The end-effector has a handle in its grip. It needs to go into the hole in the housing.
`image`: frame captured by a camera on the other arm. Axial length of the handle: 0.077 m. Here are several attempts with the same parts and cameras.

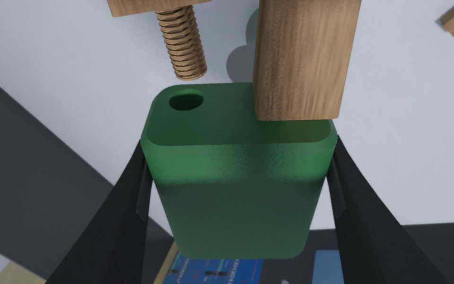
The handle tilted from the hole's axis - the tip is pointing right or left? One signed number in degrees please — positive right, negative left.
7
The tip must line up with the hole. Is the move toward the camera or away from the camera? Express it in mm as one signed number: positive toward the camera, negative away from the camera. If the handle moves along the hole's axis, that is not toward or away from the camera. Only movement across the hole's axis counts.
1.3
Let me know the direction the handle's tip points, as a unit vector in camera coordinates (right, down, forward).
[0.16, 0.70, 0.70]
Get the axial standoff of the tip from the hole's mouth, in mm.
8.4 mm

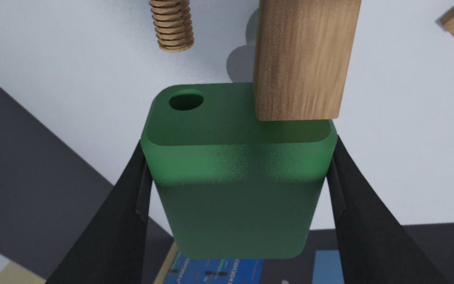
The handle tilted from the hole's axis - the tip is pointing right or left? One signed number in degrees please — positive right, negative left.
0
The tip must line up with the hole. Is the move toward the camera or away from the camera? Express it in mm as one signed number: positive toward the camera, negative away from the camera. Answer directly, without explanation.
0.0
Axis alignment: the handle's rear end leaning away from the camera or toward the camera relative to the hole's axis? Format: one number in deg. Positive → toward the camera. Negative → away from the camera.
0
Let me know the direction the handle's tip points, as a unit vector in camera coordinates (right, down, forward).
[0.04, 0.71, 0.70]
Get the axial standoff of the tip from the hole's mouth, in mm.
18.1 mm

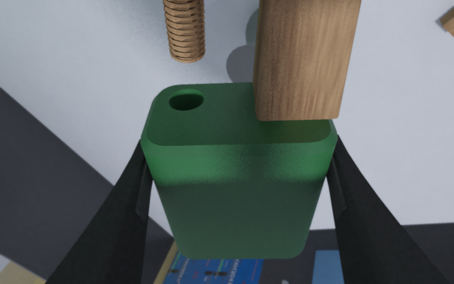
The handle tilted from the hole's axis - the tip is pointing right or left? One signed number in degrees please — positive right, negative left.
-3
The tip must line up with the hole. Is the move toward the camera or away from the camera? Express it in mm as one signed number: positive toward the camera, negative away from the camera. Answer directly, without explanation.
-0.7
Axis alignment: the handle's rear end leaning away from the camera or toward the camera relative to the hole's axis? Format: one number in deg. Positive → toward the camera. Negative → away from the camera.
9
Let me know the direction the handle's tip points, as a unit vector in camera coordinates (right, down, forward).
[-0.04, 0.61, 0.79]
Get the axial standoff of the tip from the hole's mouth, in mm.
15.7 mm

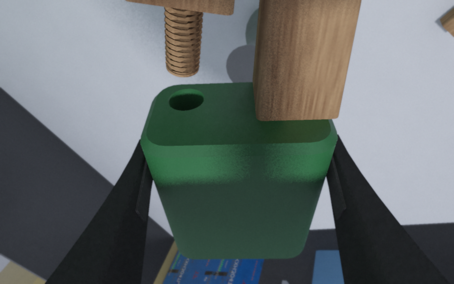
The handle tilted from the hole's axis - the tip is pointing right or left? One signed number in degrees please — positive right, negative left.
-9
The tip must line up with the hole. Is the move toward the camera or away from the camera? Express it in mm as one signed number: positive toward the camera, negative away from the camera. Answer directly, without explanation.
1.5
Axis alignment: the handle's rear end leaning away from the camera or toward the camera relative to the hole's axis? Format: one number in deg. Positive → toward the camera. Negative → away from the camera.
7
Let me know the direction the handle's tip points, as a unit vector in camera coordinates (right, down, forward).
[-0.13, 0.65, 0.75]
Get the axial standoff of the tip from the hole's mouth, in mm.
10.1 mm

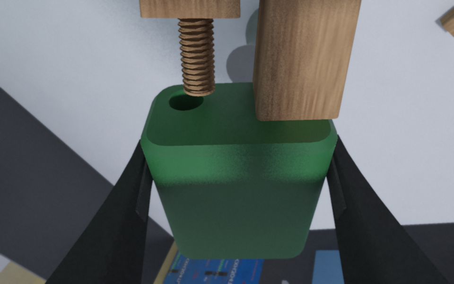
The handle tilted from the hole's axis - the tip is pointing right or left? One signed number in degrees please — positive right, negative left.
-4
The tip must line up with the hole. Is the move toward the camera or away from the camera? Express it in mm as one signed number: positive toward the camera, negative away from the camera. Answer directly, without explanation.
-0.9
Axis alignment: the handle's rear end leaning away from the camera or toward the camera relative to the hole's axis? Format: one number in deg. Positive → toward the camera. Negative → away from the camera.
-10
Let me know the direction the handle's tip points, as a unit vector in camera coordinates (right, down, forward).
[0.00, 0.83, 0.56]
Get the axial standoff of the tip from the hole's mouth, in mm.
3.4 mm

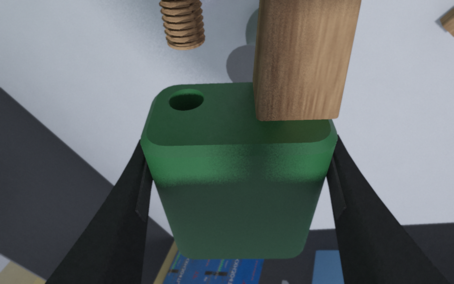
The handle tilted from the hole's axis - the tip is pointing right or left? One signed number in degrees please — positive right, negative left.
0
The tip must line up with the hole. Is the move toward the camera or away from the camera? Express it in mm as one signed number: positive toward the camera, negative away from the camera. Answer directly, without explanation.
-5.2
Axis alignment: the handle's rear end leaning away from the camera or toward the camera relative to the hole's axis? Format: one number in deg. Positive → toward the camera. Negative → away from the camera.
0
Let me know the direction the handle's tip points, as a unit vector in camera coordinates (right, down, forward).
[0.04, 0.71, 0.70]
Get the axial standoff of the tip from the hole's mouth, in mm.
20.9 mm

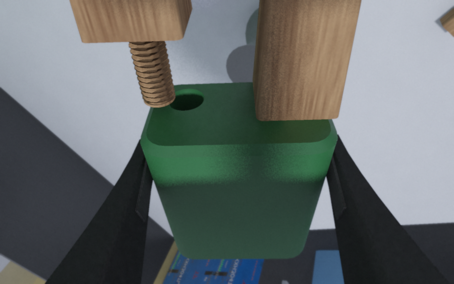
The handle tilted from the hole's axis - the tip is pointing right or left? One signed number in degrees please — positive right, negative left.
-1
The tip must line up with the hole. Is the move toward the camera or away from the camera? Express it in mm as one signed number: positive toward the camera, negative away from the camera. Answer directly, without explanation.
-0.3
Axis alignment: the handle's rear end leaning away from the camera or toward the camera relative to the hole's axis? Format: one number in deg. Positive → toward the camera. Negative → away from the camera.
-2
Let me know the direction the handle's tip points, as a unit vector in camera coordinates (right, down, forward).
[0.04, 0.74, 0.67]
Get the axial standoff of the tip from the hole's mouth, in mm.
2.1 mm

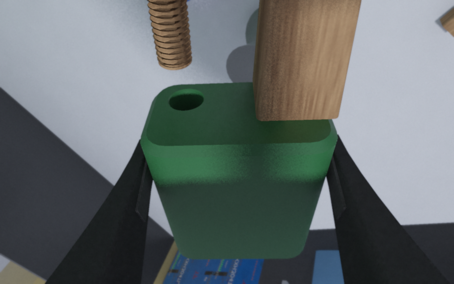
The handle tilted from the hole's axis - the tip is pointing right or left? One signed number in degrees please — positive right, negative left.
-2
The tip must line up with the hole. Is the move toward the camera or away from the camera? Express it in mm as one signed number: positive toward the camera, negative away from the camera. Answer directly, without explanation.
1.0
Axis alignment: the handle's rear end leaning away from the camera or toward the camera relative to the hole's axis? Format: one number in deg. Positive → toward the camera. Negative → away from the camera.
3
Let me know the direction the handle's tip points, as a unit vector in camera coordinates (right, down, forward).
[-0.01, 0.68, 0.73]
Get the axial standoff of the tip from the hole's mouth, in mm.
12.7 mm
